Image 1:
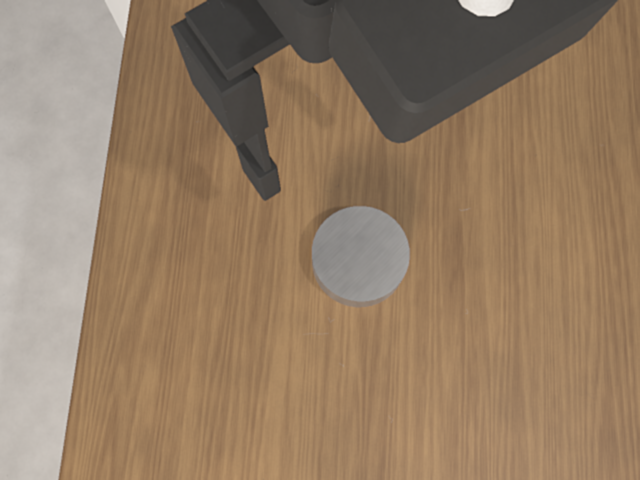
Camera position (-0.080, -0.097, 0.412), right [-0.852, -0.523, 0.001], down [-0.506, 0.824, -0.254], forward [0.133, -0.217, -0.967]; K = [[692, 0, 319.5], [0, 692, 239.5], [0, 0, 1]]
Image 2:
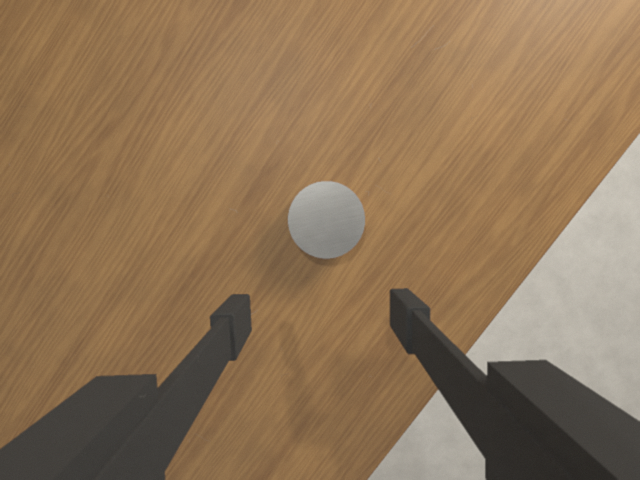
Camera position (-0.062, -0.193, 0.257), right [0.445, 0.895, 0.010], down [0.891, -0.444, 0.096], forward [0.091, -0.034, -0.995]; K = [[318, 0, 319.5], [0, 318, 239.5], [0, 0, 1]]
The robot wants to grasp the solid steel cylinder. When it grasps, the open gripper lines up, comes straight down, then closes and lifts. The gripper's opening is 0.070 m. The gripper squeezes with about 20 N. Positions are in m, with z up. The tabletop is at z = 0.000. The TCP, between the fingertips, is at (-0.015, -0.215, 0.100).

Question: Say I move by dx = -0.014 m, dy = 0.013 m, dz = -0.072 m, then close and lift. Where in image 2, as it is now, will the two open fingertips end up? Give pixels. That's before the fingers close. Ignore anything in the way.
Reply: (277, 255) and (374, 252)

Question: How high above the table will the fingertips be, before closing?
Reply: 0.027 m

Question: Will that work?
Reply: No.
